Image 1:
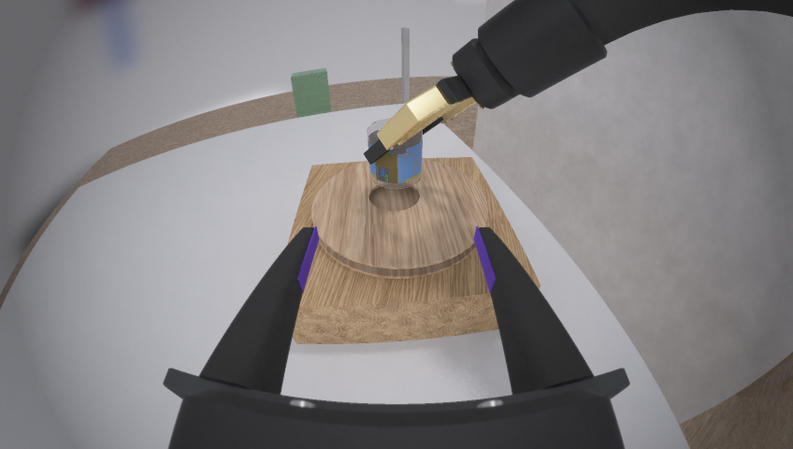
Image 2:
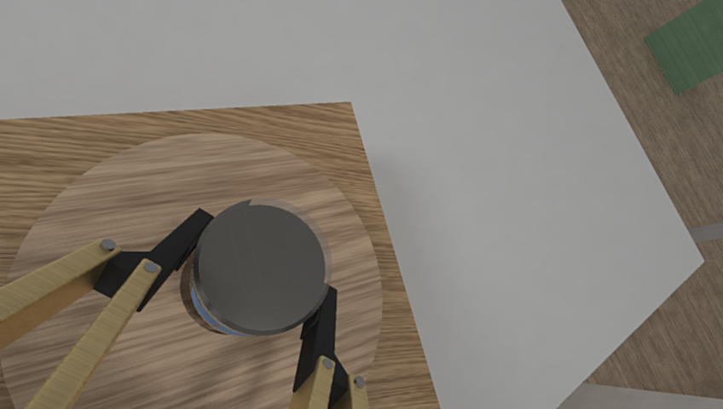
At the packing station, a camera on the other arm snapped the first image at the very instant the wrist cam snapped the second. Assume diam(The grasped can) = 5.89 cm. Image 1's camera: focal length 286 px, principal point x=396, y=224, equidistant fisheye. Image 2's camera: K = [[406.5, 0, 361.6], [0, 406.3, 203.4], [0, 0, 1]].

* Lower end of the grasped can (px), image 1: x=396, y=175
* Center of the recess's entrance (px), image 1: x=394, y=195
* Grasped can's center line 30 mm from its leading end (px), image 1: x=395, y=153
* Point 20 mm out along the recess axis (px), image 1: x=393, y=181
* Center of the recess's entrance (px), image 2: x=235, y=282
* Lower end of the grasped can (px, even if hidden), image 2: x=247, y=280
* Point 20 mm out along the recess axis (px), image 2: x=239, y=278
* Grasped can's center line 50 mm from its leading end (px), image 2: x=263, y=267
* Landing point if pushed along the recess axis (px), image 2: x=240, y=285
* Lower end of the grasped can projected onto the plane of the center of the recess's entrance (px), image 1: x=396, y=193

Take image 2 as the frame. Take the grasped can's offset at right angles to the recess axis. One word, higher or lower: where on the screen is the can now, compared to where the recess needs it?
lower

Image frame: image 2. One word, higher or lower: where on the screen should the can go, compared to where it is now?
higher
